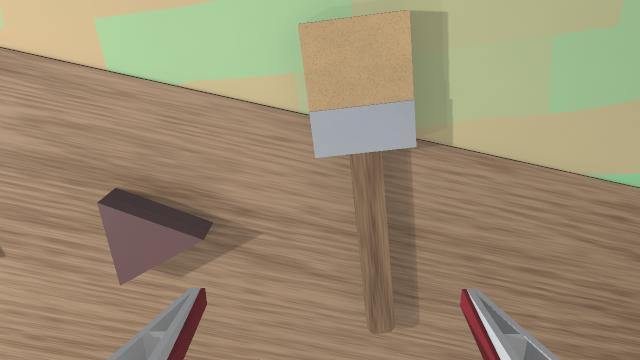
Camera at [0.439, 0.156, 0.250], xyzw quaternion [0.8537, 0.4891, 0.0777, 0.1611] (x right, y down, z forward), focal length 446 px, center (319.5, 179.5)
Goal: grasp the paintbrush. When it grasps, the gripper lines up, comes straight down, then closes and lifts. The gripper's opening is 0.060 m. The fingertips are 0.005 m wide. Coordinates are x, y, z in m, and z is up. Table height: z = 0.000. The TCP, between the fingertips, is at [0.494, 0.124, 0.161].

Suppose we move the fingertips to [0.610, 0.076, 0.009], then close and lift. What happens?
It's held firmly, and lifts cleanly.
